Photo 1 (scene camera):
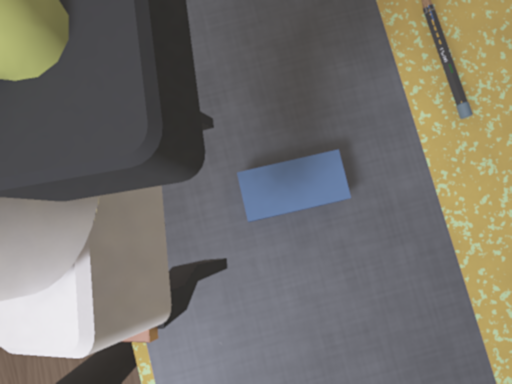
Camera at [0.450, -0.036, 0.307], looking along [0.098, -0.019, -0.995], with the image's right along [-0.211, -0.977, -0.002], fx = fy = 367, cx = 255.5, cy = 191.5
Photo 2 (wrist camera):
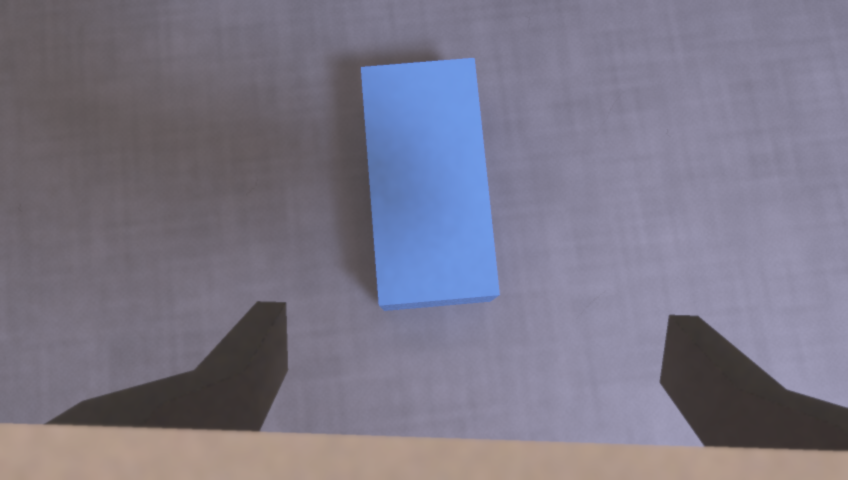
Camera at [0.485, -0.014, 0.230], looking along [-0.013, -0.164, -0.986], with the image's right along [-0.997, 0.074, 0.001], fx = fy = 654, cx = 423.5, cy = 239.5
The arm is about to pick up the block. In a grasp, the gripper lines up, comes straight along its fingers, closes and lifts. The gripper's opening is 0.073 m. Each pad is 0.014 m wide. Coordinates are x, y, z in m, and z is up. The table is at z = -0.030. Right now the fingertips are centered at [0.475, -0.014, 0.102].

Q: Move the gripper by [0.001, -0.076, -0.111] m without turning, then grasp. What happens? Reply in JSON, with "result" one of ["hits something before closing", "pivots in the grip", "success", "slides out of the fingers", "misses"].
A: {"result": "success"}
